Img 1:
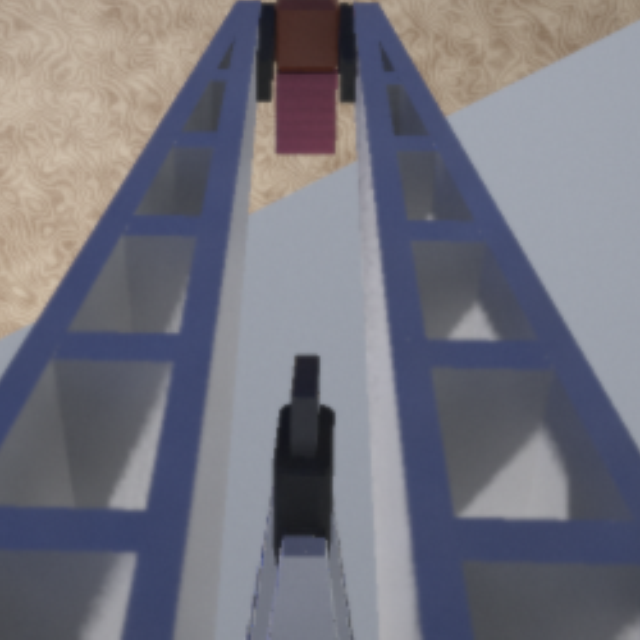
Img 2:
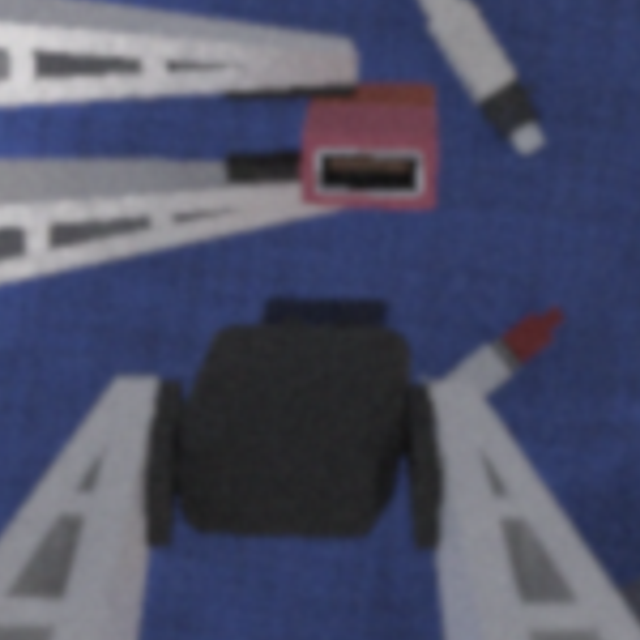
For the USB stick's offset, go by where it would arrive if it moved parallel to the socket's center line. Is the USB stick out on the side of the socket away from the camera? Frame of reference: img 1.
No
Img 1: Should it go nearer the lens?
No
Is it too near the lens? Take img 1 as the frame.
Yes
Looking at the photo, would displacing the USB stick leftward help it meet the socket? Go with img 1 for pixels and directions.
Yes
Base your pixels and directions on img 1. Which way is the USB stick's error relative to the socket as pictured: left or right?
Right
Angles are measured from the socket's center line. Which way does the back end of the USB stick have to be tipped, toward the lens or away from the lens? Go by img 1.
Away from the lens
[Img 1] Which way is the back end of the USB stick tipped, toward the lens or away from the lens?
Toward the lens
